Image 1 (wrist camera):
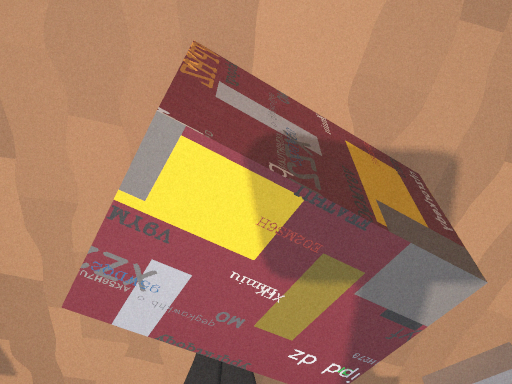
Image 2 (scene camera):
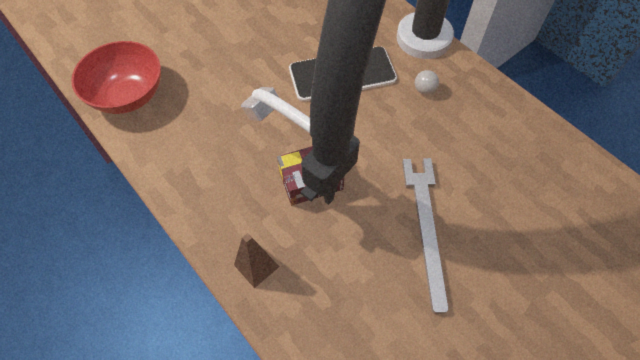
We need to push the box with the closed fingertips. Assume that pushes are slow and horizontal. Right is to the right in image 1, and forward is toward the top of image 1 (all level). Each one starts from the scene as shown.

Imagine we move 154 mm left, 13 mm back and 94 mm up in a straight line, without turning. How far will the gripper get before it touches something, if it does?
All the way

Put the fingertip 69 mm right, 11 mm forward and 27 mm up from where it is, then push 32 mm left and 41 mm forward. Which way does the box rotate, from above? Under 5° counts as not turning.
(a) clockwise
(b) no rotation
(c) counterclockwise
c

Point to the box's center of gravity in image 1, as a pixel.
[266, 230]
